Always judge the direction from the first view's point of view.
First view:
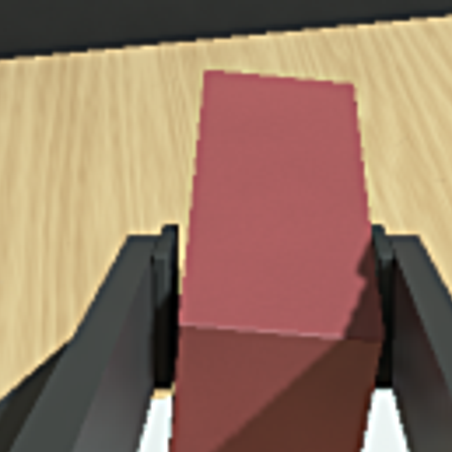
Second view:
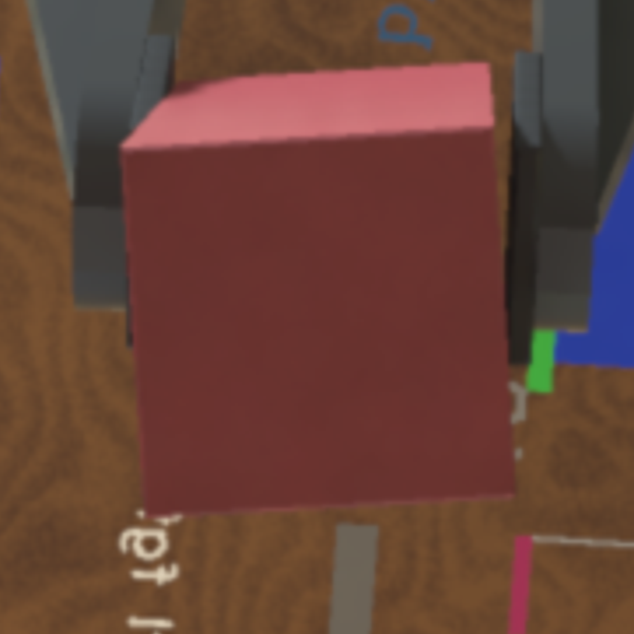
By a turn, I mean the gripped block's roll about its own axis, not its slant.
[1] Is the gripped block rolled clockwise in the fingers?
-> Yes
